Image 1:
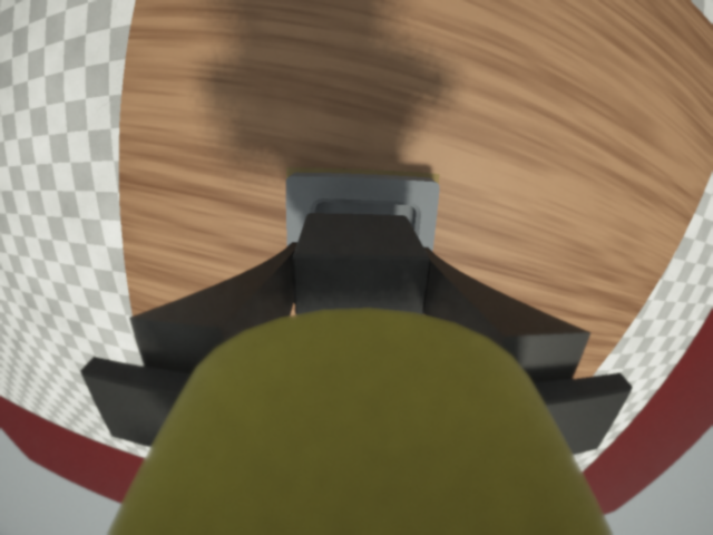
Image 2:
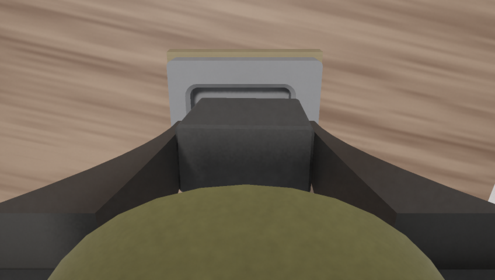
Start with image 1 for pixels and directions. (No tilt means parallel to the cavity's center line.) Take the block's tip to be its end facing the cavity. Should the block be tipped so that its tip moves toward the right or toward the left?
Its tip should move toward the right.
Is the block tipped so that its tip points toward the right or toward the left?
Its tip points toward the left.
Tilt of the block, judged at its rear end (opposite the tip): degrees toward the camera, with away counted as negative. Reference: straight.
-2°
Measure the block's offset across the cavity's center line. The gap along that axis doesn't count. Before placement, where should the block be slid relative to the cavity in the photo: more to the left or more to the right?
It should be slid more to the right.
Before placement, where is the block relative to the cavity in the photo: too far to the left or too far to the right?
It's too far to the left.
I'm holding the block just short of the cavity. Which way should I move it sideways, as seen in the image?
Right.
